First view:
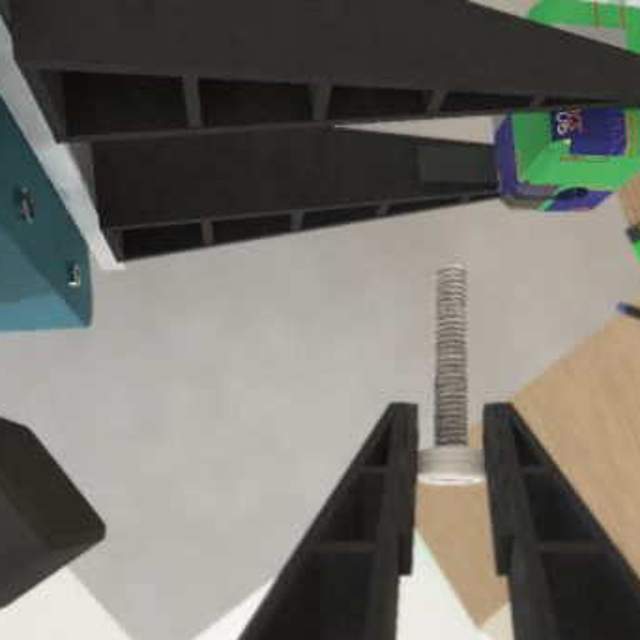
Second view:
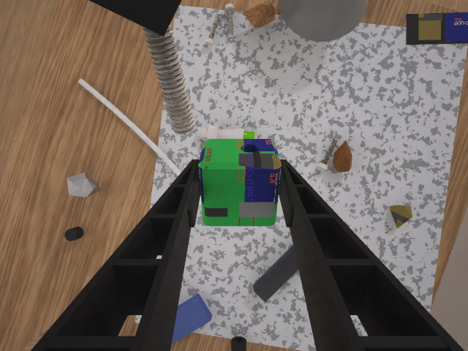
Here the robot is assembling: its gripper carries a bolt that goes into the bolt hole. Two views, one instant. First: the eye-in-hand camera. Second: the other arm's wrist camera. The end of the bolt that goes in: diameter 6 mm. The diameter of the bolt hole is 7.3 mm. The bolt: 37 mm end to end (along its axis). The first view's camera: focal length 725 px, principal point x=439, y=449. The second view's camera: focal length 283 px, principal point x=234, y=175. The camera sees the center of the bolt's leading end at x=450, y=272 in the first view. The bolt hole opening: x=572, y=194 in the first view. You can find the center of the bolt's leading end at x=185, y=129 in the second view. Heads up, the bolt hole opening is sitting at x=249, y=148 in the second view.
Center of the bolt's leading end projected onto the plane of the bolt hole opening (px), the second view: x=192, y=201
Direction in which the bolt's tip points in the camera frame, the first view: [0.00, -0.98, 0.21]
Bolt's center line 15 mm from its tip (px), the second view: x=168, y=69
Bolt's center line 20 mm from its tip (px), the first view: x=450, y=380
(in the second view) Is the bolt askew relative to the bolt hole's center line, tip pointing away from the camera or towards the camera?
Away
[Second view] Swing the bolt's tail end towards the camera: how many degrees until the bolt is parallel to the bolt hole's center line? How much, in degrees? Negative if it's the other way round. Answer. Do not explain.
-7
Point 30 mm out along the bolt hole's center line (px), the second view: x=252, y=70
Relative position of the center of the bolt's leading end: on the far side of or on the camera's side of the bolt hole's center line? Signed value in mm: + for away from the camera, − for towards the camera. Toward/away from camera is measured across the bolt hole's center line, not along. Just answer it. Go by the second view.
-34.5
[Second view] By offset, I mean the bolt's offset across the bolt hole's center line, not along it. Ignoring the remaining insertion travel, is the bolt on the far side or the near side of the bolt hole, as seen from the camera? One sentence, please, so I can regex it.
It is on the near side.
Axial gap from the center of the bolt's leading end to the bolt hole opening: 22.8 mm
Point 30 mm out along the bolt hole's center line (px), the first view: x=586, y=331
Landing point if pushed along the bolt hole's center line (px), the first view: x=438, y=146
